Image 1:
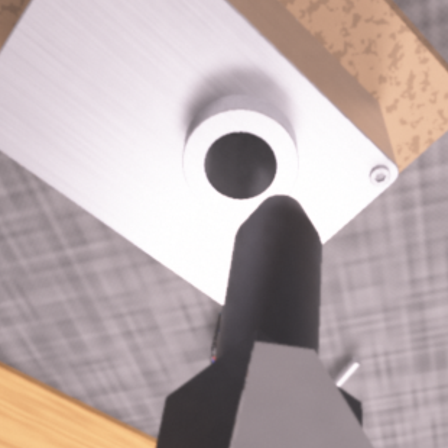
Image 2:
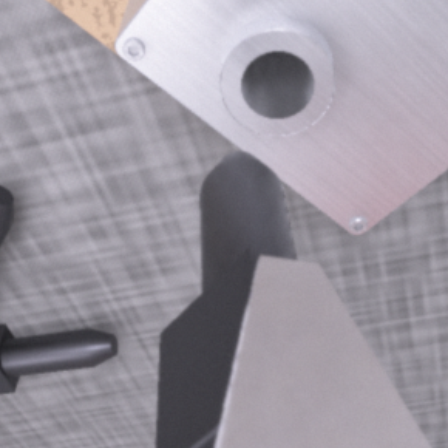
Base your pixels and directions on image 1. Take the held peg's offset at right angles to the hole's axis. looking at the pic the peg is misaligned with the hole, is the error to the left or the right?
to the right
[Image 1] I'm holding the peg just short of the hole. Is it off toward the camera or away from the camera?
It's off toward the camera.
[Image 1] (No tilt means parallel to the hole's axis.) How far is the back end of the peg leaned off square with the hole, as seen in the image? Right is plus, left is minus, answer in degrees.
-5°
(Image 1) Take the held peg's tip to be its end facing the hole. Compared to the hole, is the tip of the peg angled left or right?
Right.
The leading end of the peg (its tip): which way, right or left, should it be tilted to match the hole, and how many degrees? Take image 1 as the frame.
Left, 5°
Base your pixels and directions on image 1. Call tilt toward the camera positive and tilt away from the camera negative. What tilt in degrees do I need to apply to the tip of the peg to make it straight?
-4°
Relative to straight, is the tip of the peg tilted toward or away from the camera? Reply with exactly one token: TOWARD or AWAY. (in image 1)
TOWARD
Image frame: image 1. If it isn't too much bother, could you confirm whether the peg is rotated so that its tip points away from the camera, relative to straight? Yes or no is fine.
No
